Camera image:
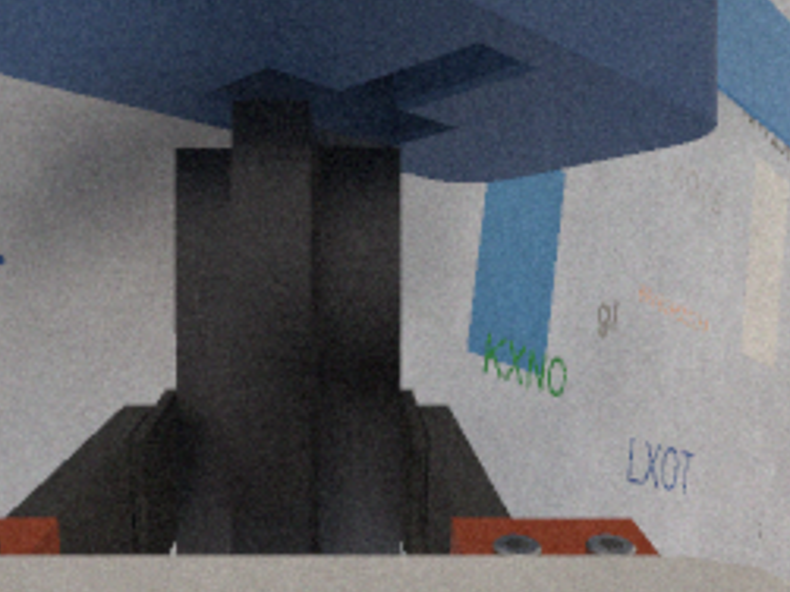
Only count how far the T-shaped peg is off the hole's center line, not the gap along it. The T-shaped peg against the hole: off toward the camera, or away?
away
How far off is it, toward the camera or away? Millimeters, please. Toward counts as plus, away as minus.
-12.4 mm
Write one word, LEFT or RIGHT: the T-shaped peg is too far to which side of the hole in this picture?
LEFT
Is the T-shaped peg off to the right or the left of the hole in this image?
The left
